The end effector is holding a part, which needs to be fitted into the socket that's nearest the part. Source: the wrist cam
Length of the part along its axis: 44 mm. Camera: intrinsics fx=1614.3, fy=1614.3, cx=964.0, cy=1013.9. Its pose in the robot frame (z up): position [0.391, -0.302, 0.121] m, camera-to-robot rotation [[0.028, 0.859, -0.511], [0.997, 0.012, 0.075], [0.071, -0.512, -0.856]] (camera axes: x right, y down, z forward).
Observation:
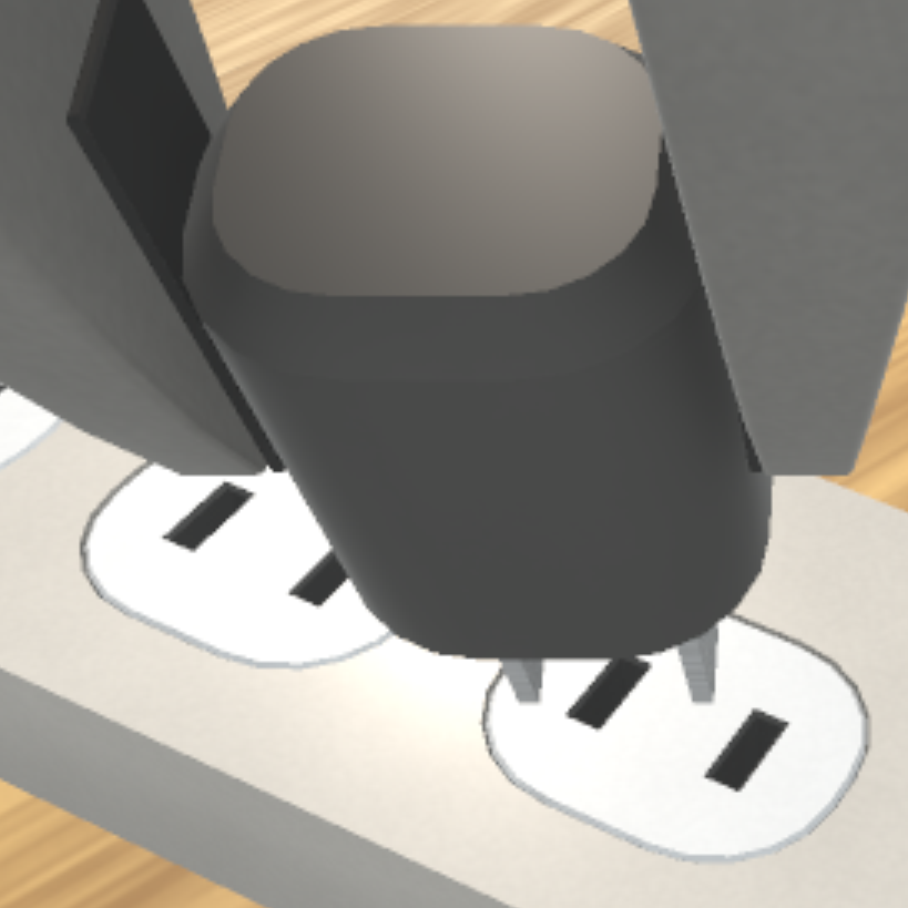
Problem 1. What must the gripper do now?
Tilt the part's top 6° right and 8° away from the camera, pivoting on its tip. Twist it 26° clockwise, as seen from its top. Shift the part 3.8 mm right and 2.8 mm away from the camera. Then guide it straight in.

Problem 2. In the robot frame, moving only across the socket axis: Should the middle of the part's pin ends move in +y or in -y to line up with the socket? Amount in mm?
+y, 3.2 mm

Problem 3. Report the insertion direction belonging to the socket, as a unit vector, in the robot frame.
[0.00, 0.00, -1.00]

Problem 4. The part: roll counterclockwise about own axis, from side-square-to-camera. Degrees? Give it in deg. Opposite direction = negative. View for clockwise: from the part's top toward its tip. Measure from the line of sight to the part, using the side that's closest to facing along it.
-21

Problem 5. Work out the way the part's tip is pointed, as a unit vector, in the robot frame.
[-0.16, 0.07, -0.98]

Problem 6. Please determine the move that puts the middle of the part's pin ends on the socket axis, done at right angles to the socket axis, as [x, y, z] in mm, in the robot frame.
[-3.4, 3.2, 0.0]
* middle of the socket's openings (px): (677, 719)
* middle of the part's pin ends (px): (620, 669)
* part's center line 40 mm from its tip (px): (464, 225)
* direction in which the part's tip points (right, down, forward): [0.00, 0.37, 0.93]
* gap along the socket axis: 9.3 mm
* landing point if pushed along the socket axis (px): (633, 751)
